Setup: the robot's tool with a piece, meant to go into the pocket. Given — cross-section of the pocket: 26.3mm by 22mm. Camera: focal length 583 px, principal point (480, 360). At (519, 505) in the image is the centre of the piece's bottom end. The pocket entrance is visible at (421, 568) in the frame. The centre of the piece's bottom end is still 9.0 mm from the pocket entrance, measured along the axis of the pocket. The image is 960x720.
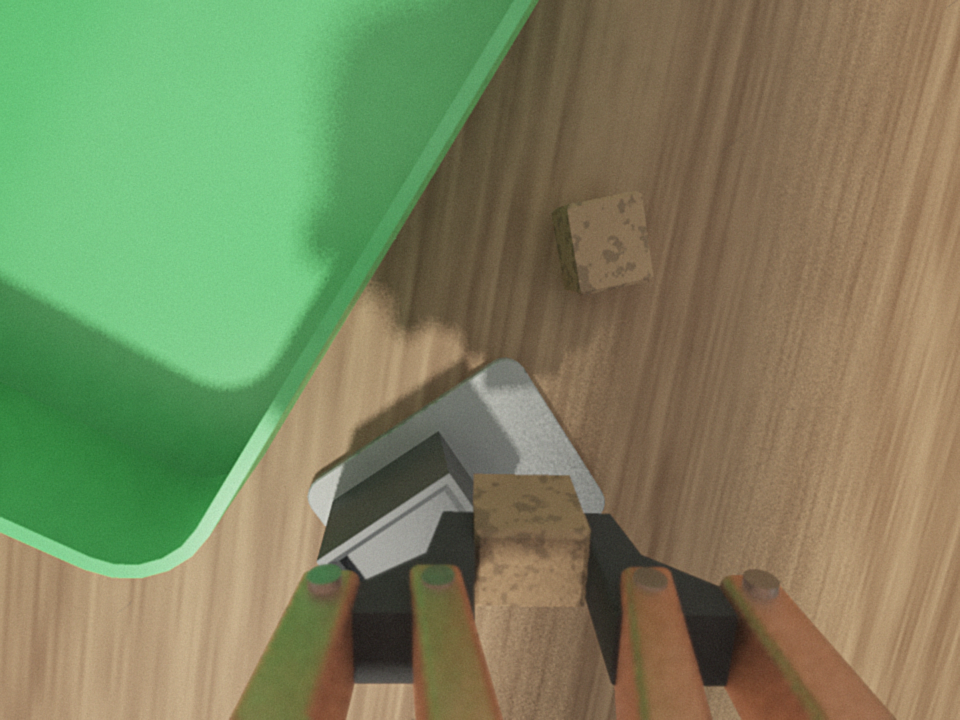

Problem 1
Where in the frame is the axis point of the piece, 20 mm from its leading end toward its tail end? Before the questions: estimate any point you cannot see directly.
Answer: (530, 565)
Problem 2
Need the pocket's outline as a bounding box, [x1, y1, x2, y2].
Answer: [338, 493, 500, 640]
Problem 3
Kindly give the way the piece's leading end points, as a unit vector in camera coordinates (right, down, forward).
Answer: [-0.02, -0.25, 0.97]
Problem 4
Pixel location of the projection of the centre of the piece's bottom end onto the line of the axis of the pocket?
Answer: (423, 592)
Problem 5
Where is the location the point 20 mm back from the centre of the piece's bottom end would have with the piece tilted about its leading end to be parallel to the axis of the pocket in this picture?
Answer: (545, 555)
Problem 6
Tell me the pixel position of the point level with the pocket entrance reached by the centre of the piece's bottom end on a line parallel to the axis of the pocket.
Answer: (511, 487)
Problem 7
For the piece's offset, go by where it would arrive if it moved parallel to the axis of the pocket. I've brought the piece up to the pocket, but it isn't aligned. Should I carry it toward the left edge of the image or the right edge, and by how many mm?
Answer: The left edge, 22.5 mm
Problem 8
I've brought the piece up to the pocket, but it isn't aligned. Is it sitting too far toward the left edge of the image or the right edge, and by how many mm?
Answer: The right edge, 22.5 mm
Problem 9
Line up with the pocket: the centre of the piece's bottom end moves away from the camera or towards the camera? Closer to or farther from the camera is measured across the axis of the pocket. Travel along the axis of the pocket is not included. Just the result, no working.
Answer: away
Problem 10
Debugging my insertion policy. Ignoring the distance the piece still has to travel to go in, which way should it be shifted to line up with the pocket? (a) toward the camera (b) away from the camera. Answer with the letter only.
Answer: b
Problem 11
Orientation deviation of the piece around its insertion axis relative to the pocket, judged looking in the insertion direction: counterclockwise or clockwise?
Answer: clockwise
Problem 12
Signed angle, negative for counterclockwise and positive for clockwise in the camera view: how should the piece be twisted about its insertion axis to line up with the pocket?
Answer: -34°
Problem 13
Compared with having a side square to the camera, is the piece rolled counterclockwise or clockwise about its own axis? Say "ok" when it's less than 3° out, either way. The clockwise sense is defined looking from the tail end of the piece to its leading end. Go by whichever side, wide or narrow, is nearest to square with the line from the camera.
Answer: clockwise
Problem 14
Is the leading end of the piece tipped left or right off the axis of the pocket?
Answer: right
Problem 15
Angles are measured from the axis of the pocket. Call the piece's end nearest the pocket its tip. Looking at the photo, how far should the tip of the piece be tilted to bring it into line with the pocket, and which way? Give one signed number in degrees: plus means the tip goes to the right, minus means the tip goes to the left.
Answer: -8°
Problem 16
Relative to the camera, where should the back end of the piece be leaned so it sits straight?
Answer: Toward the camera
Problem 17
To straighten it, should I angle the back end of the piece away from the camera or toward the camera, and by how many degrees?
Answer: Toward the camera, 3 degrees
